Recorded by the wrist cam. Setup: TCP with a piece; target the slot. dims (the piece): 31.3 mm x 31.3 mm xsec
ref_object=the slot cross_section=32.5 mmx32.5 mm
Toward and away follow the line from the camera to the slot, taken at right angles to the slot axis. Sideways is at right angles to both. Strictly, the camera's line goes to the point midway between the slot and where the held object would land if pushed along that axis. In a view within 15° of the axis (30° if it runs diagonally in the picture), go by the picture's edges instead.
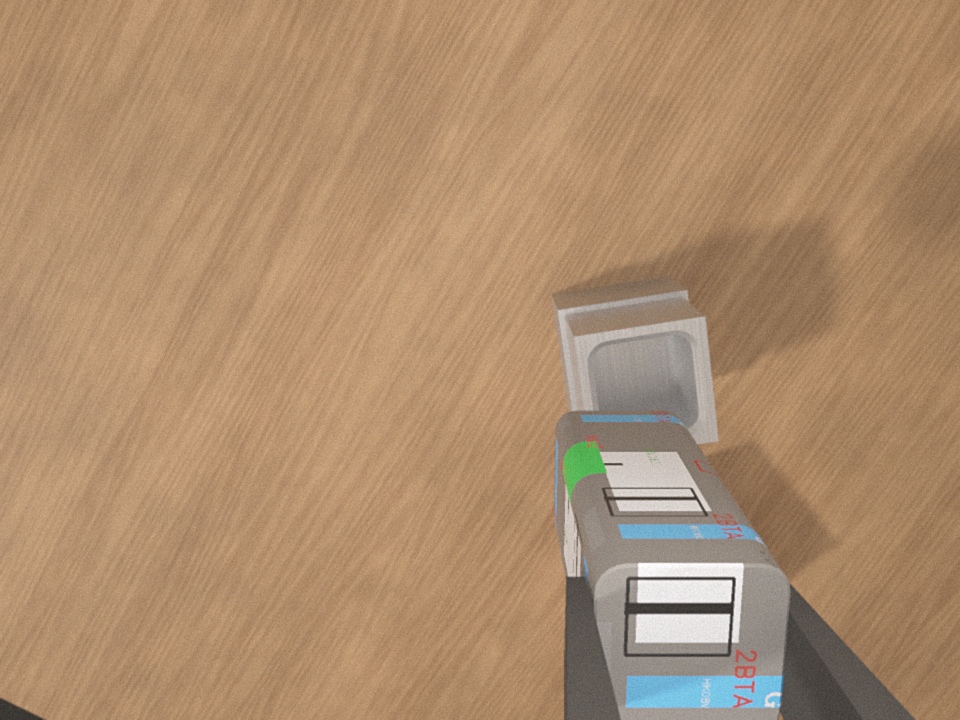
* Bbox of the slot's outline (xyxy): [591, 333, 701, 443]
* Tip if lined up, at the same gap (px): (701, 476)
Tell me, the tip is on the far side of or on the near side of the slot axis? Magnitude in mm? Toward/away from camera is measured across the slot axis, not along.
11 mm to the near side
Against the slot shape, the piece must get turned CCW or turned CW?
CCW
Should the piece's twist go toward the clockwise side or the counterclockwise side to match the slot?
counterclockwise
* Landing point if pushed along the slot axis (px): (584, 385)
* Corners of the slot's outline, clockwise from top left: (591, 349), (691, 333), (701, 429), (604, 443)
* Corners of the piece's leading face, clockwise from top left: (557, 411), (682, 411), (676, 528), (554, 528)
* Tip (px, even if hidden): (617, 471)
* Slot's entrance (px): (647, 389)
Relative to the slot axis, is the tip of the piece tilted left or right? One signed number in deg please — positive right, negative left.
0
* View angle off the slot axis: 18°
